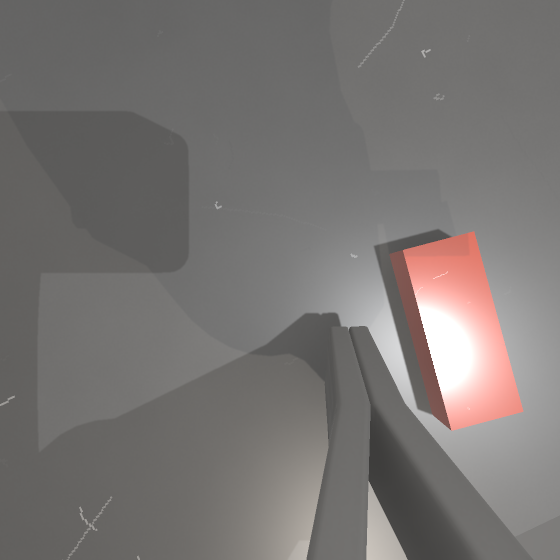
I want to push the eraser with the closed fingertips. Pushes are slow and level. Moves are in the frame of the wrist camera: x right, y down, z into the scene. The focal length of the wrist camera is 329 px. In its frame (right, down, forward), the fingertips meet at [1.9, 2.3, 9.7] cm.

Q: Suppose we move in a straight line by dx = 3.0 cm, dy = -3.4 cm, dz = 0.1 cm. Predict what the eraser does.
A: It slides, and turns clockwise by about 30° (seen from above).
